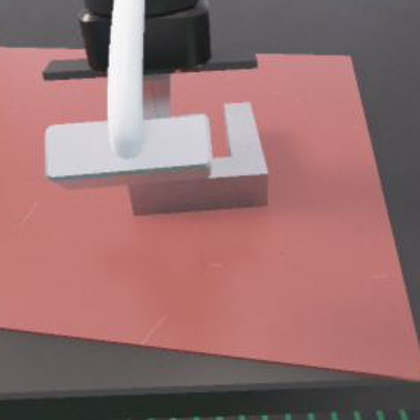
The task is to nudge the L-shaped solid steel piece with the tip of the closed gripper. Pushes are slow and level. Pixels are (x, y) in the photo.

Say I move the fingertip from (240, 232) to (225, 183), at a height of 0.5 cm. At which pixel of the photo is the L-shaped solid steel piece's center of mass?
(220, 163)

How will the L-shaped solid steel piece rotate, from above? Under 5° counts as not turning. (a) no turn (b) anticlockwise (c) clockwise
a
